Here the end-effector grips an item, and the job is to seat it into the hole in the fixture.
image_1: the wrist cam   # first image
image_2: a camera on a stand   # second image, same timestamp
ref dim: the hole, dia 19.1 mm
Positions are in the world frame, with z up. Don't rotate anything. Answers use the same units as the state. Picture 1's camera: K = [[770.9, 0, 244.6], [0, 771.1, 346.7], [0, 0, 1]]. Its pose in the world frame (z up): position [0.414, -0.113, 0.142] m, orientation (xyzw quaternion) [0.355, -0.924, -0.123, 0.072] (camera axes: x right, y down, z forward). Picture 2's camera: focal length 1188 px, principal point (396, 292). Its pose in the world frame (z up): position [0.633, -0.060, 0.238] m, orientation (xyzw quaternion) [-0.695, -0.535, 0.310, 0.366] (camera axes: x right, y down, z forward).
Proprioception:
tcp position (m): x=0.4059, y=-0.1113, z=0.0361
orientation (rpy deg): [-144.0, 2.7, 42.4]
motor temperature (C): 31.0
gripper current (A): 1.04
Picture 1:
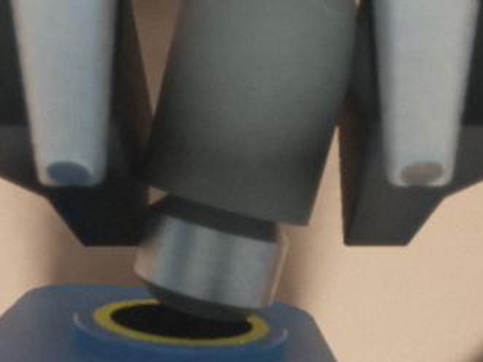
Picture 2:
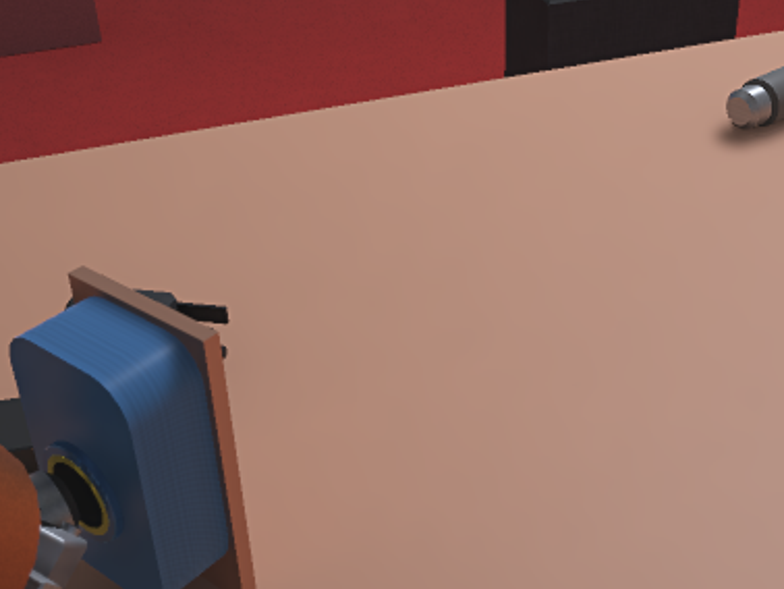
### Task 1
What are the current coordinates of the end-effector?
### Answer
x=0.4059, y=-0.1113, z=0.0361
